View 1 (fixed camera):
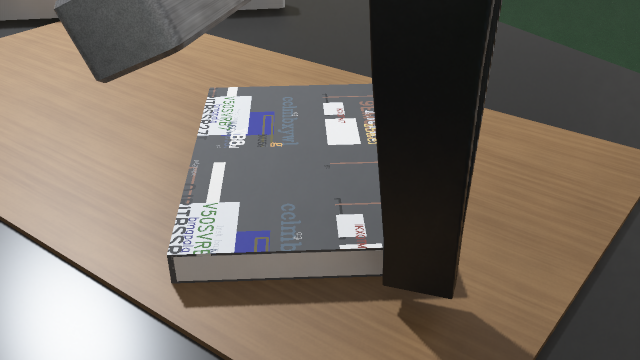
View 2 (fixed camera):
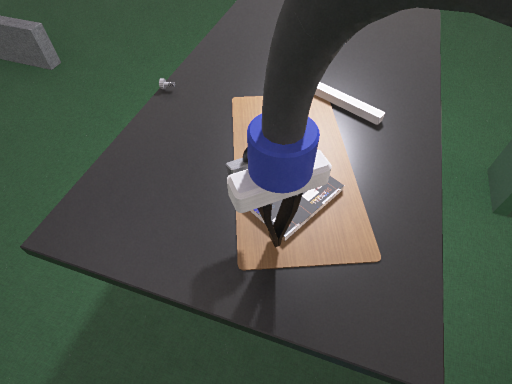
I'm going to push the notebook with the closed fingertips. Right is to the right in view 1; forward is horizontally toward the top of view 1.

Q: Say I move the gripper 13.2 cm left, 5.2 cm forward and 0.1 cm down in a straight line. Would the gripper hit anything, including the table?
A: Yes.
